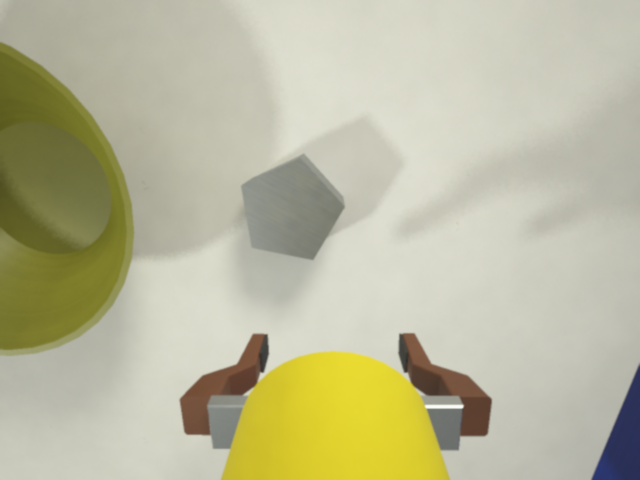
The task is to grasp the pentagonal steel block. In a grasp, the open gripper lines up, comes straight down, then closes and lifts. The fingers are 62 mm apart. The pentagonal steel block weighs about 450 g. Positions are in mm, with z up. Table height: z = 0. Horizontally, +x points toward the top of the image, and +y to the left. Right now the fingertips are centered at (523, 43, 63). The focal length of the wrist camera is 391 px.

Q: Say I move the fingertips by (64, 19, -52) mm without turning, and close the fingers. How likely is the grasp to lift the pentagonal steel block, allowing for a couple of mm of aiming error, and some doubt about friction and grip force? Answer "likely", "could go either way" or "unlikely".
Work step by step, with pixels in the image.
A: Open fingertips: (245, 193) and (355, 191)
Their height above the table: 11 mm
Way in: clear.
The fingers overlap it by 19 mm from their tips.
Width at the pads: 52 mm
Once gripped, the pads press on it about 20° from head-on.
Weight: about 450 g
Center of mass: (292, 207), 8 mm horizontally from the middle of where it's gripped
The pads can hold that.
Answer: likely

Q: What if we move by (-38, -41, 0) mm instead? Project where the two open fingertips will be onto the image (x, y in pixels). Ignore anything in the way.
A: (351, 411) and (475, 412)

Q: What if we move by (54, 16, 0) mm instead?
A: (227, 234) and (368, 232)

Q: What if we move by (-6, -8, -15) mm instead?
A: (288, 337) and (408, 337)

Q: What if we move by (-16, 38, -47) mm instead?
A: (218, 324) and (320, 323)
